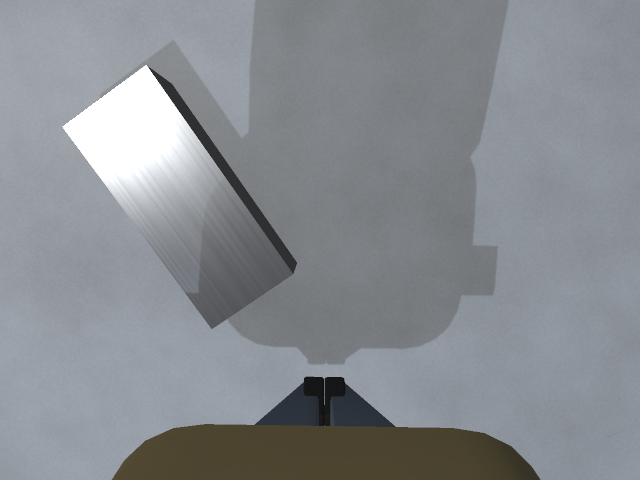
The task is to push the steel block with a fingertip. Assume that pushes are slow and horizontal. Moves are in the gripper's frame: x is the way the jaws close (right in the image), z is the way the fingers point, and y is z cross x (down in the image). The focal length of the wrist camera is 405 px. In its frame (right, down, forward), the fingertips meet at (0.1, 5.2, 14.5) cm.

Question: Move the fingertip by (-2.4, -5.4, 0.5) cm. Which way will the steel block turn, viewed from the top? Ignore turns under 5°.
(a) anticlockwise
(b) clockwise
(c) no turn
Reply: a

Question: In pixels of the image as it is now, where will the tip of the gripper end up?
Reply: (255, 235)
